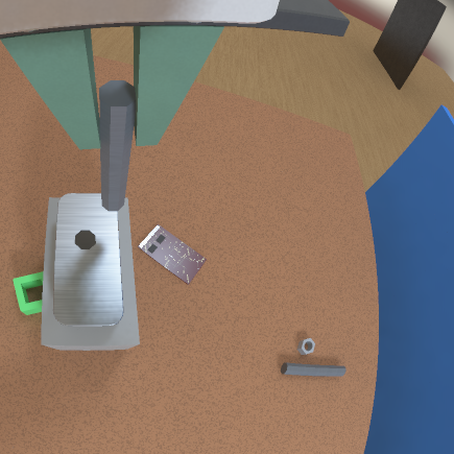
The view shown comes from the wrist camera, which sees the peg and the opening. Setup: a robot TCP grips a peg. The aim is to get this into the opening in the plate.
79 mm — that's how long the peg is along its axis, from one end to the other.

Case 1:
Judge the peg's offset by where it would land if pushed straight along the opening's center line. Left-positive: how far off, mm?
-15 mm

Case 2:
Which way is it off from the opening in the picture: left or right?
Right

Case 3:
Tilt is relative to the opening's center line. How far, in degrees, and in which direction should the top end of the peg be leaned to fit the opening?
1.7° to the right

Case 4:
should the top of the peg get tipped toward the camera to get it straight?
no

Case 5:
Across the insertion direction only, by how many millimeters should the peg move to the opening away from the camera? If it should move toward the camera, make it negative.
-8 mm

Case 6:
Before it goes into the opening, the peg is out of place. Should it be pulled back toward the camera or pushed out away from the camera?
Pulled back
